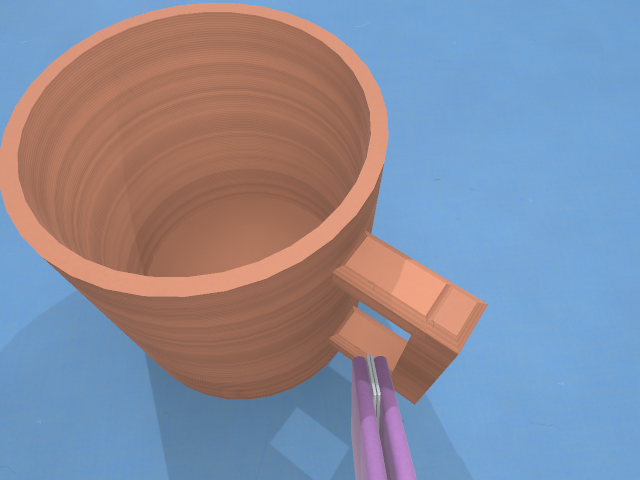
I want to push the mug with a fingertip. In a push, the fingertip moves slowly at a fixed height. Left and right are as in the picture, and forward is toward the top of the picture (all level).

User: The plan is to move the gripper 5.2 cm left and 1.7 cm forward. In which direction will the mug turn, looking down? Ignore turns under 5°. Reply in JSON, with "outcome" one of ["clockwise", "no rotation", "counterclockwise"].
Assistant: {"outcome": "clockwise"}

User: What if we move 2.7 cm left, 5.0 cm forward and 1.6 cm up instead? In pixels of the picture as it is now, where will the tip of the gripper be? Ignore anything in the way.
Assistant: (257, 183)

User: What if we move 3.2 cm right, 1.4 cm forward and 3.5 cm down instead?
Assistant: (459, 374)
